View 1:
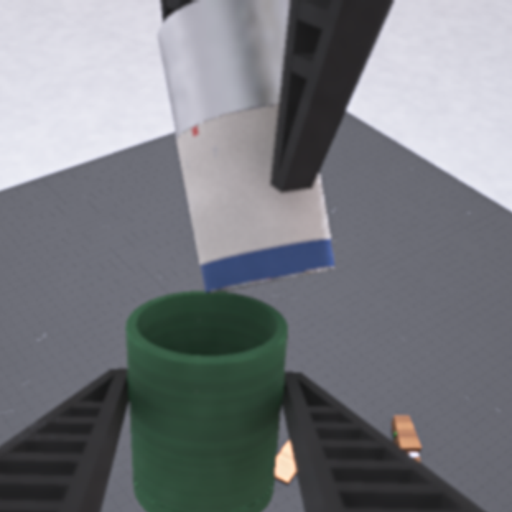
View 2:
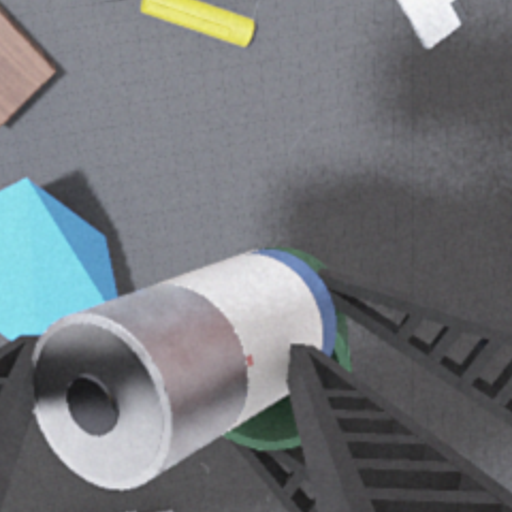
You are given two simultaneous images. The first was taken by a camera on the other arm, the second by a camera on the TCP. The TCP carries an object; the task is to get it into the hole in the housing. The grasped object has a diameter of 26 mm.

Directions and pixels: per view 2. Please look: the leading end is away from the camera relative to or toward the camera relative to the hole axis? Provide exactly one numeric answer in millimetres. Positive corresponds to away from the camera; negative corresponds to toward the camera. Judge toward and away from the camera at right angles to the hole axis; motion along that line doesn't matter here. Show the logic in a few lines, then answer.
View 2: leading end at (272,319), hole at (268,377)
View 1: leading end at (269,281), hole at (206,322)
Let g be the gap along the axis, d the offset away from view 2's camera, and s the offset to the right in view 2
s ≈ -0.7 mm
In view 2 it looks -10.6 mm out along the axis: 0.38 g + 0.93 d = -10.6
In view 1 it looks 8.2 mm out along the axis: 0.9 g - 0.19 d - 0.4 s = 8.2
Solving: g = 5.9 mm, d = -13.8 mm
Answer: -13.8
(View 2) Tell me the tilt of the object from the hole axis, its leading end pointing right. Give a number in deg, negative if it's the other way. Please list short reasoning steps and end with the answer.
Leading end at (272,319)
50 mm back along its center line: (95,403)
If it were straight, that would be at (256,439)
The difference has a component of 167.9 px left
At about 7.32 px/mm, that's 167.9 / 7.32 = 22.9 mm
Its rear end leans asin(22.9 / 50) = 27° that way, so its leading end points right
Answer: 27
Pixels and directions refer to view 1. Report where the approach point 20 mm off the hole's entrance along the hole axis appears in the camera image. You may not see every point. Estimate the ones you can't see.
(208,222)
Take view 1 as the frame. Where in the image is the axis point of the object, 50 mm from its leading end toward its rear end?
(223,21)
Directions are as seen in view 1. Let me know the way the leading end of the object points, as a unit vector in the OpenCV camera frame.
[0.19, 0.97, 0.12]
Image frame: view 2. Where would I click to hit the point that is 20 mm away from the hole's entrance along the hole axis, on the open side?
(263,420)
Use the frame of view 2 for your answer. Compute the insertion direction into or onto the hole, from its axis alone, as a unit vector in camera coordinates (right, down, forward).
[0.15, -0.36, 0.92]
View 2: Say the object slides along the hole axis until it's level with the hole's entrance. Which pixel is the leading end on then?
(273,309)
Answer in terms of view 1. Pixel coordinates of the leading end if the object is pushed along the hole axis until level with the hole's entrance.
(267,309)
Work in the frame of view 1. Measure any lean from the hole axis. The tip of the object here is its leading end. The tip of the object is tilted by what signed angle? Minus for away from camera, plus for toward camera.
+24°
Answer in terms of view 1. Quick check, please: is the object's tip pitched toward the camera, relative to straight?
Yes
